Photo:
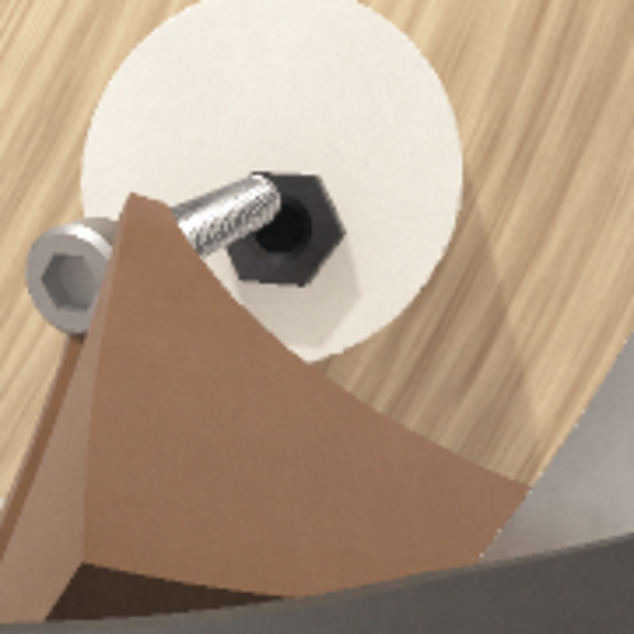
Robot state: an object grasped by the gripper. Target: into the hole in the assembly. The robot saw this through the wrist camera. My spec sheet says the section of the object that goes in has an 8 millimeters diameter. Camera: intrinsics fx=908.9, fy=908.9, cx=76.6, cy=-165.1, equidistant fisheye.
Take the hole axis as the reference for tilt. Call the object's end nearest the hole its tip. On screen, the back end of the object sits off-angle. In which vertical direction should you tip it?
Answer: Up
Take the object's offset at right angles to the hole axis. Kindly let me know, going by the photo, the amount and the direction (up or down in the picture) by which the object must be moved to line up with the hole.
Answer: Down, 4.5 mm
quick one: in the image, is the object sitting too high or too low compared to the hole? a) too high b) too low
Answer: a
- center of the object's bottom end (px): [256, 200]
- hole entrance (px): [277, 228]
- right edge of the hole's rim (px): [303, 227]
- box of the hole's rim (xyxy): [251, 203, 303, 254]
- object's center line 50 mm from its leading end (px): [79, 279]
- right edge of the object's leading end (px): [280, 199]
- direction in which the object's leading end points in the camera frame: [0.54, 0.18, 0.82]
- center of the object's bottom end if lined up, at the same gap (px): [259, 229]
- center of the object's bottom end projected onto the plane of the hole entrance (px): [274, 202]
